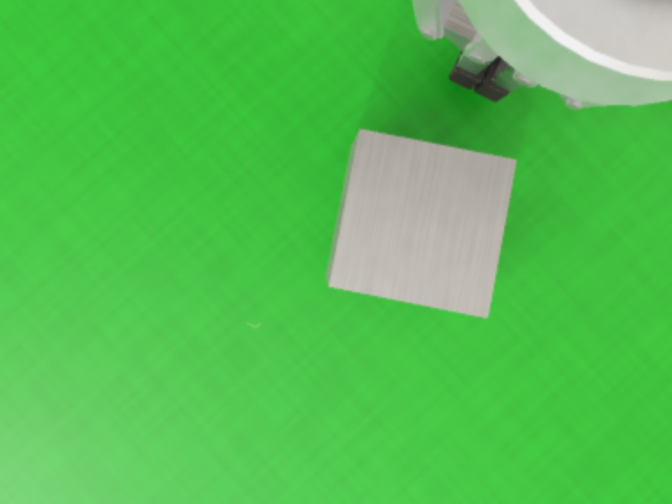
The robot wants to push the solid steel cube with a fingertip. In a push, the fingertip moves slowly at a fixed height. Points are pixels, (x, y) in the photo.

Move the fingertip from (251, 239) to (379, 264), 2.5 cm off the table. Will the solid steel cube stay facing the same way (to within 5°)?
No.
